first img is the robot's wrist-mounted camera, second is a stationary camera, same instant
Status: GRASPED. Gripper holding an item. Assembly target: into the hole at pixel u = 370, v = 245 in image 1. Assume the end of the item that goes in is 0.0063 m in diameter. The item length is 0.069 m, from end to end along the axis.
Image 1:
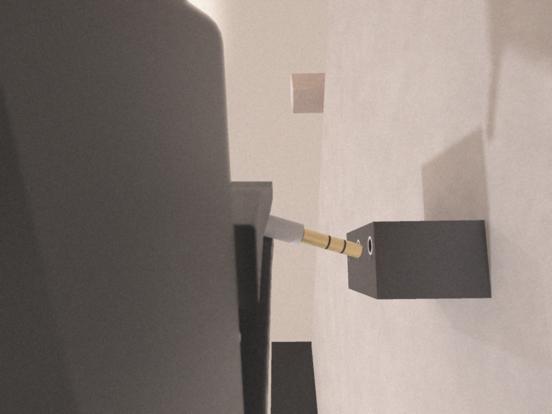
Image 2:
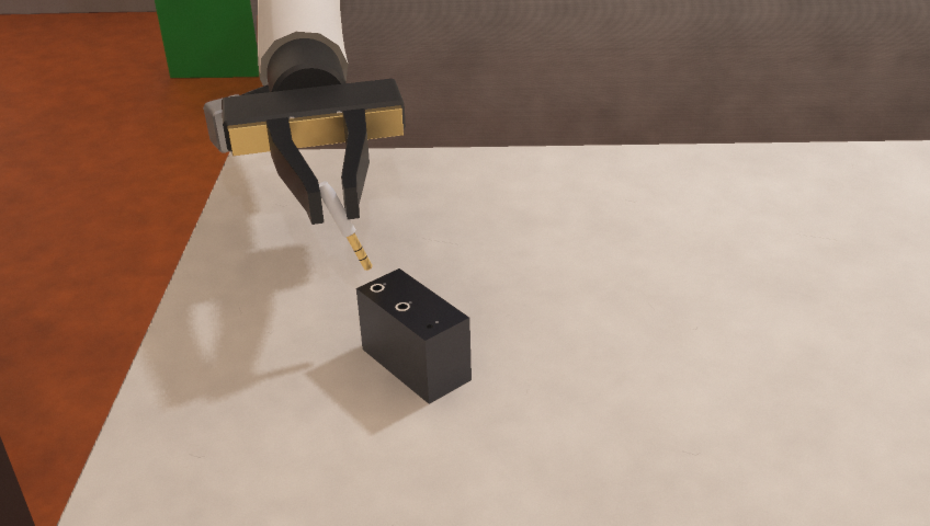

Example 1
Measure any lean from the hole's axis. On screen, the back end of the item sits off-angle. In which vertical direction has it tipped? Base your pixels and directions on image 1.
Up

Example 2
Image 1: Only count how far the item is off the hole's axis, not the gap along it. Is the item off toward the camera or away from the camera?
toward the camera

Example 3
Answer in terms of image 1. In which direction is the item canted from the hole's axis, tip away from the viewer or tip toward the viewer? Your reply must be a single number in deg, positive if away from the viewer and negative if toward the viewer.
+15

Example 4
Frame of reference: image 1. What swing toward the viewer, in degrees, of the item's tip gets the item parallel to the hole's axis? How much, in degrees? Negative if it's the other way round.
+15
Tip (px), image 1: [360, 251]
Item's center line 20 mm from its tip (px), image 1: [320, 240]
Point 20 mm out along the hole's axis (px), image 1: [329, 246]
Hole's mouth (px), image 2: [377, 287]
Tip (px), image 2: [368, 268]
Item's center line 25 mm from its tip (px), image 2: [352, 238]
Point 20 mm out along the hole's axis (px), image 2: [375, 263]
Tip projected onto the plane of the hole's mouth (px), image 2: [369, 277]
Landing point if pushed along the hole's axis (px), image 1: [377, 251]

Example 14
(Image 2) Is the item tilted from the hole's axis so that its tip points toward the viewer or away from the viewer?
Toward

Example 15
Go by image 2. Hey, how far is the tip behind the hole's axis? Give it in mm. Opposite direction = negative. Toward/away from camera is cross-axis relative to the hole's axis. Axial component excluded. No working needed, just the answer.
+13.0
